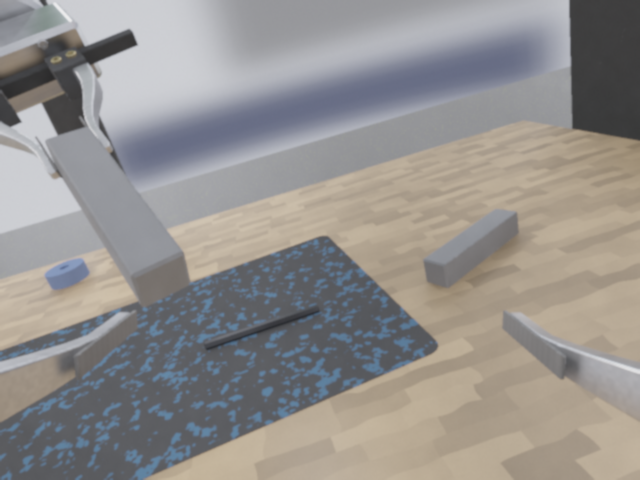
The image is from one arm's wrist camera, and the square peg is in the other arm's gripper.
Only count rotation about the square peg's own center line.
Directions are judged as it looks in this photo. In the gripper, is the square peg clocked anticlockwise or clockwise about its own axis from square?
clockwise
